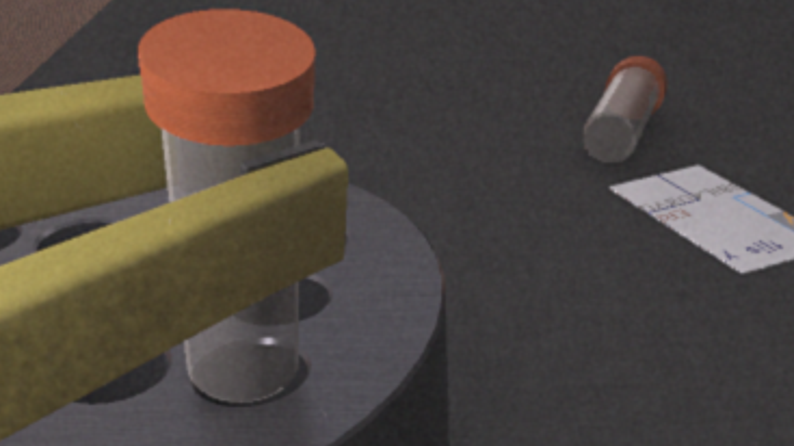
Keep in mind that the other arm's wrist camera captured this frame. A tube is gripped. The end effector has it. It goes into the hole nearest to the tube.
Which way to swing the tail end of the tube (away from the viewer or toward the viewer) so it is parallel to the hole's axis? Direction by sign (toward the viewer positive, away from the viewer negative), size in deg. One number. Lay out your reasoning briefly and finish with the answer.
If it were straight, the tube would be seen about 57° from end-on
It's seen about 45° from end-on
Its tail end leans 57 - 45 = 12° toward the viewer, so its tip points away from the viewer
=> -12

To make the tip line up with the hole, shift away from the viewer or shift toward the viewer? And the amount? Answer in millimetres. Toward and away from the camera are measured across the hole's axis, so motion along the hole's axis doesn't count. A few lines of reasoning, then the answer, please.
Tip at (243, 364), hole at (251, 370)
Gap along the axis ≈ 2.6 mm
Pushed straight in, it lands at (244, 374)
Its miss has a component of 2.6 px toward the viewer
Scale that way ≈ 2.5 px/mm
Offset = 2.6 / 2.5 = 1.0 mm
=> away, 1.0 mm

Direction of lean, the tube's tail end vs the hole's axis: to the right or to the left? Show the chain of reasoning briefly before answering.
Tip at (243, 364)
50 mm back along its center line: (233, 174)
If it were straight, that would be at (207, 151)
The difference has a component of 22.0 px to the right
At about 5.35 px/mm, that's 22.0 / 5.35 = 4.1 mm
Its tail end leans asin(4.1 / 50) = 5° that way, so its tip points to the left
=> right
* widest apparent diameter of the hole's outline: 112 px
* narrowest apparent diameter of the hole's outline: 62 px
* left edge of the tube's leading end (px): (193, 370)
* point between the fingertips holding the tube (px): (283, 157)
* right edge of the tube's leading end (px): (292, 359)
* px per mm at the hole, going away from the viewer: 2.5
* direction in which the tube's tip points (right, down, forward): [-0.07, 0.72, 0.69]
